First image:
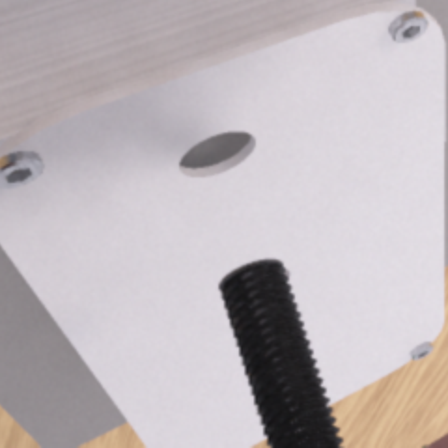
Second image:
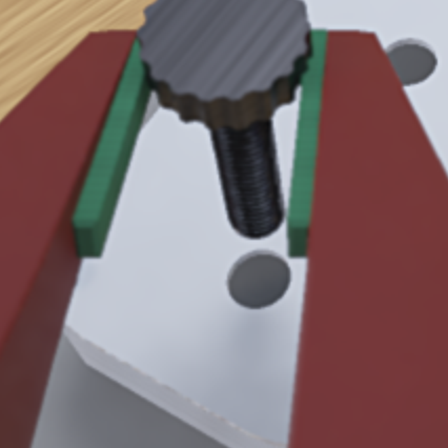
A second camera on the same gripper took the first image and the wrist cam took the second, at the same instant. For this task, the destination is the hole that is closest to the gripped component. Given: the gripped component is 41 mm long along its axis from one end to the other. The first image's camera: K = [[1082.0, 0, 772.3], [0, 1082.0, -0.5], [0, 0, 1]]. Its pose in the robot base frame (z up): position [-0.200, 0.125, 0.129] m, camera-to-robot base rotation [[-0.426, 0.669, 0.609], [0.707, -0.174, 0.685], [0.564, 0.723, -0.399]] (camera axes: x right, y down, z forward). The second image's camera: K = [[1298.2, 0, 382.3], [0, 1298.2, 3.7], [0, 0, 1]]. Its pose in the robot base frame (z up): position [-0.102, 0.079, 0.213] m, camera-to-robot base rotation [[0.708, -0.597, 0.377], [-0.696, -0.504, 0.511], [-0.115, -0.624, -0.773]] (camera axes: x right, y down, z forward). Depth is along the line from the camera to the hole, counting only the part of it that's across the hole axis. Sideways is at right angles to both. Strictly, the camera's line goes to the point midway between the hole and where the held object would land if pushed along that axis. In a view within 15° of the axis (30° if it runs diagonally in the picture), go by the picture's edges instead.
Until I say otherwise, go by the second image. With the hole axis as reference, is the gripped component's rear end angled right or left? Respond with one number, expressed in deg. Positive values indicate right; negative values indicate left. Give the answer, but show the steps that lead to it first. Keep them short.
Leading end at (256, 215)
30 mm back along its center line: (234, 87)
If it were straight, that would be at (208, 87)
The difference has a component of 24.0 px right
At about 8.61 px/mm, that's 24.0 / 8.61 = 2.8 mm
Its rear end leans asin(2.8 / 30) = 5° that way, so its leading end points left
Answer: 5
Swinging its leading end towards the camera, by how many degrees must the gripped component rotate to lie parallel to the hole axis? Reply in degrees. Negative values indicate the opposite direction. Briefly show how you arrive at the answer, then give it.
If it were straight, the gripped component would be seen about 32° from end-on
It's seen about 30° from end-on
Its rear end leans 32 - 30 = 2° towards the camera, so its leading end points away from the camera
Answer: 2
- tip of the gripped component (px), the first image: (251, 273)
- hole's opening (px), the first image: (218, 154)
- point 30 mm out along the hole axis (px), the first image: (307, 347)
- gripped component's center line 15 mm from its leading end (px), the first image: (286, 383)
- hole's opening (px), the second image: (258, 278)
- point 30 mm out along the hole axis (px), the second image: (214, 169)
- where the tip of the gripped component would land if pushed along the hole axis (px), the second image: (278, 273)
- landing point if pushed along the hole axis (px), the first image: (203, 169)
